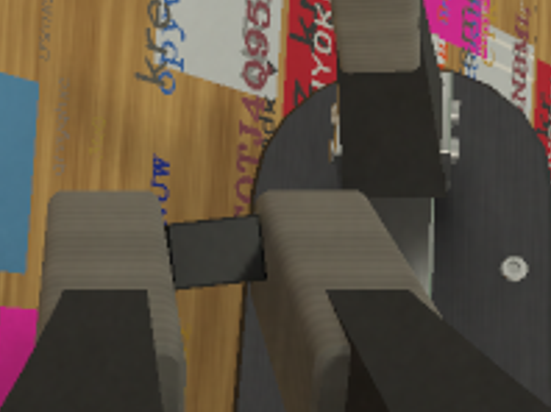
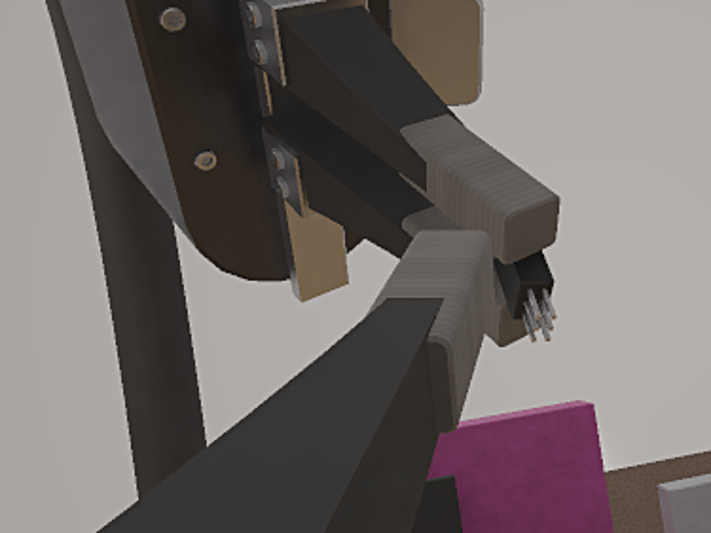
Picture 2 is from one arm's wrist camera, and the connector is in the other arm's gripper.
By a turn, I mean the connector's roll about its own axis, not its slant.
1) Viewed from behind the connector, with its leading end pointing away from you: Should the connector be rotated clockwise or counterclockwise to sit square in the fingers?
clockwise
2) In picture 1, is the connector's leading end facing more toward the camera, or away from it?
away
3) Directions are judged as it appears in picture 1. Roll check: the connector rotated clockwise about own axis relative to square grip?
no
